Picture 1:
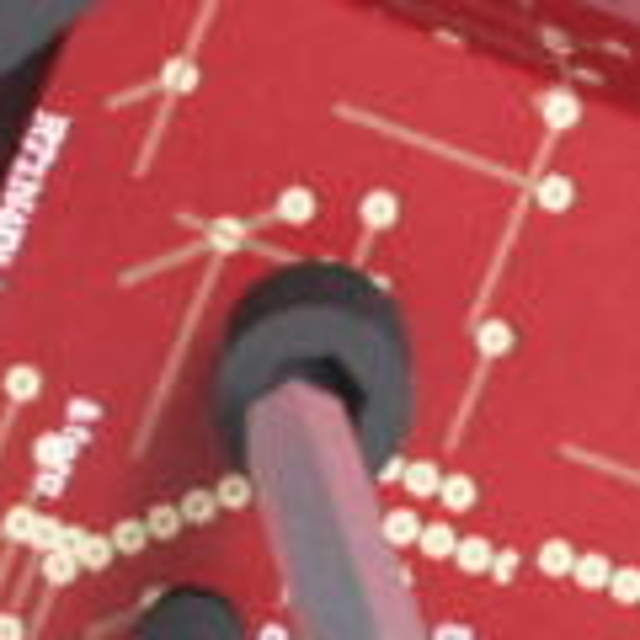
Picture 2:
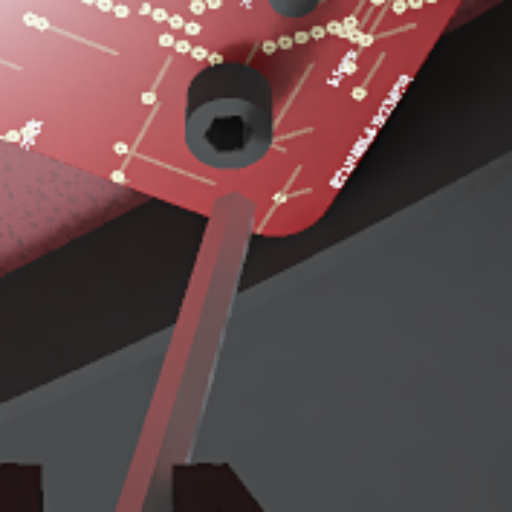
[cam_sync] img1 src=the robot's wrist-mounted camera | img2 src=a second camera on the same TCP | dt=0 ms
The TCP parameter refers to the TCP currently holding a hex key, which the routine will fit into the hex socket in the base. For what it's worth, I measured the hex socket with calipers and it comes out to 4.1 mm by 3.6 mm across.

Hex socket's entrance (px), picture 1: [313, 405]
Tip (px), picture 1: [292, 428]
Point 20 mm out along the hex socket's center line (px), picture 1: [310, 636]
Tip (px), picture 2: [235, 208]
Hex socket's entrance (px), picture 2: [228, 134]
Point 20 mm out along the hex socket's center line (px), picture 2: [226, 292]
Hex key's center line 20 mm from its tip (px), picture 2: [190, 365]
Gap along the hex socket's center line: 7.6 mm
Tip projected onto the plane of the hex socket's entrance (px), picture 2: [235, 153]
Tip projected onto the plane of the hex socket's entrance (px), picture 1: [295, 353]

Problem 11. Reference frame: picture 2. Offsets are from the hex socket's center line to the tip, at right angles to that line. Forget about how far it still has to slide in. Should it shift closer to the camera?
Yes

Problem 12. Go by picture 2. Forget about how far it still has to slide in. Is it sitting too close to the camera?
No

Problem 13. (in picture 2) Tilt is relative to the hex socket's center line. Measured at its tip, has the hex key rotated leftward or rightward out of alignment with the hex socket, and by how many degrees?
Rightward, 9°

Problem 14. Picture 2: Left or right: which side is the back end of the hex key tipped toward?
Left

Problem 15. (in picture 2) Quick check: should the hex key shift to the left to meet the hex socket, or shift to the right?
It should shift to the left.

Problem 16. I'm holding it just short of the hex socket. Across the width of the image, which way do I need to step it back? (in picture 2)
To the left.

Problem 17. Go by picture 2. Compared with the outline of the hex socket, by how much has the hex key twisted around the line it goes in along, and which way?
Anticlockwise, 23°.

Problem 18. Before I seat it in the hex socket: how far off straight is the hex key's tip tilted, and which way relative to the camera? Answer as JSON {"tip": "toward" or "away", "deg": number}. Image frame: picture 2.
{"tip": "away", "deg": 5}

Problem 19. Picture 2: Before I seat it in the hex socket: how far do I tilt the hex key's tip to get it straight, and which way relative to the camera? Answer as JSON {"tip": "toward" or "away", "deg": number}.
{"tip": "toward", "deg": 5}
